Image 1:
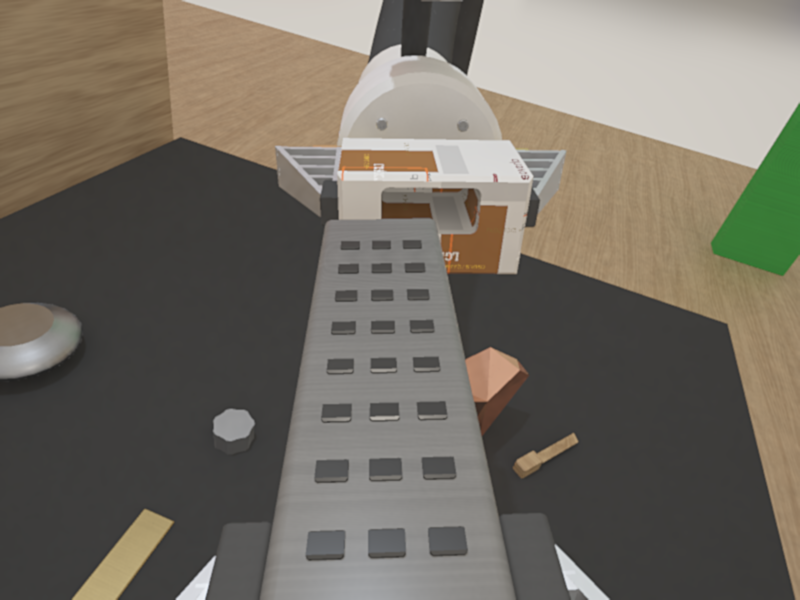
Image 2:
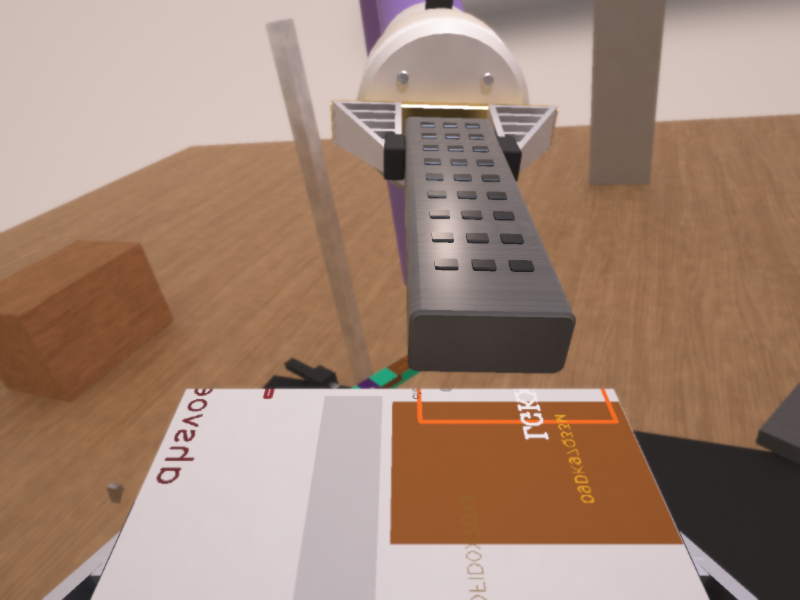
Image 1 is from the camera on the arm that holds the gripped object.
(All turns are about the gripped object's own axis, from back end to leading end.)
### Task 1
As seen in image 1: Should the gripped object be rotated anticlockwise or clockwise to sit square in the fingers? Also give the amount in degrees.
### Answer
0°
